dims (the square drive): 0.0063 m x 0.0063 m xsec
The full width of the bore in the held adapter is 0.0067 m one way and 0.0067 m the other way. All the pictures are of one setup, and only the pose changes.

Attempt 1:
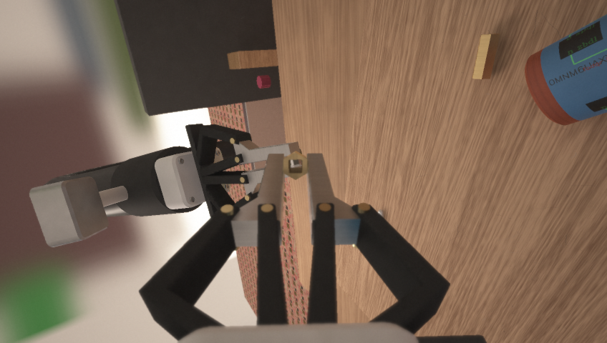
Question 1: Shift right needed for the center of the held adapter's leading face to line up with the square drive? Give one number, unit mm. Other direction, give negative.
0
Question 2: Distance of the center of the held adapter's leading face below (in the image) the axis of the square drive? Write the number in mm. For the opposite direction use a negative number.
0
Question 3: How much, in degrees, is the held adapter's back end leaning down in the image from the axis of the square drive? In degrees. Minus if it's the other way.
0
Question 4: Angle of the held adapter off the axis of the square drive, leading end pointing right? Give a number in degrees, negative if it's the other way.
1
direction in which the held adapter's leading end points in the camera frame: [-0.02, -0.10, 0.99]

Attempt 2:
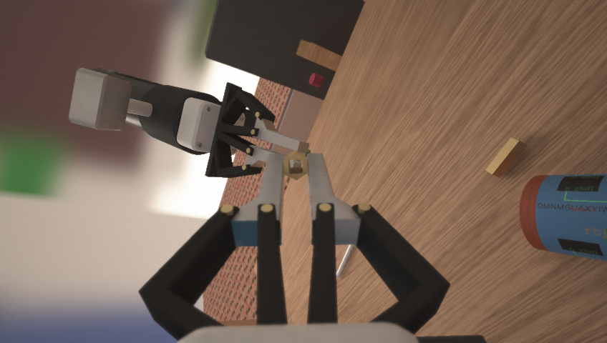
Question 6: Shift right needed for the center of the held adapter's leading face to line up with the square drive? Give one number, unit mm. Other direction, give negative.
-1
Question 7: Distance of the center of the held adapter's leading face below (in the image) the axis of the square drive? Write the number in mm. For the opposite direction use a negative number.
2
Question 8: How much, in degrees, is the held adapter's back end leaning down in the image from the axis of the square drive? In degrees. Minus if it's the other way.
1
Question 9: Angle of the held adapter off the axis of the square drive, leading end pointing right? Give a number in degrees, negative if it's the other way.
-5
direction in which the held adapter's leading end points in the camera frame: [-0.03, -0.11, 0.99]
